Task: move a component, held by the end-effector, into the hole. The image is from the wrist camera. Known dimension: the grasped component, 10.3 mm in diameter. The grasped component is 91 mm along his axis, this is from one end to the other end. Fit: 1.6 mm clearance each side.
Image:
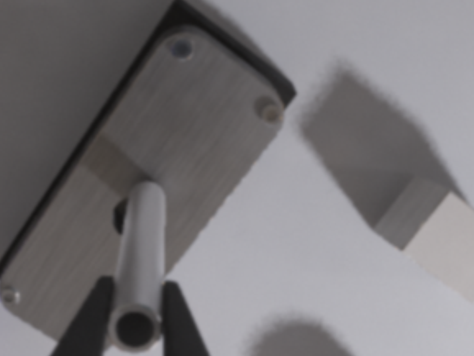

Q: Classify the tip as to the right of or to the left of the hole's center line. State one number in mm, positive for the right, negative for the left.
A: 3.0
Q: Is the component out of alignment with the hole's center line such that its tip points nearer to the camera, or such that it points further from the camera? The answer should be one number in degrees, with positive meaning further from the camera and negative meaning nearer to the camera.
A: 2
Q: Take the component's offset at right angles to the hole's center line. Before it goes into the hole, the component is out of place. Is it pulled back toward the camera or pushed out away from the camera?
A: Pulled back
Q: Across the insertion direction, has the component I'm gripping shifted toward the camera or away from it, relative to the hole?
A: It has shifted toward the camera.
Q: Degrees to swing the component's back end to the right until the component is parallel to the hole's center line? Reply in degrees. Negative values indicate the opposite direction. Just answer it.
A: 0
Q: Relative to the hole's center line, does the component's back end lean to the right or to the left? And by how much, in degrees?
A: 0°
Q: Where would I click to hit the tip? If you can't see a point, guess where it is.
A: (146, 199)
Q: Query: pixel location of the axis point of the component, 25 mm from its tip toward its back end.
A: (144, 224)
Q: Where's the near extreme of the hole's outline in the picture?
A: (136, 196)
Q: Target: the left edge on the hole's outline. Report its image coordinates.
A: (111, 216)
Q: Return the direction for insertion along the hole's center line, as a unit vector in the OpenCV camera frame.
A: [0.02, -0.41, 0.91]
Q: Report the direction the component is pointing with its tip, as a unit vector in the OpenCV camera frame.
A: [0.02, -0.37, 0.93]
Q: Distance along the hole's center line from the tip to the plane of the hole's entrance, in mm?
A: 1.9 mm
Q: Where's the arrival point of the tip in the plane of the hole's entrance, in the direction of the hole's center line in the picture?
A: (147, 197)
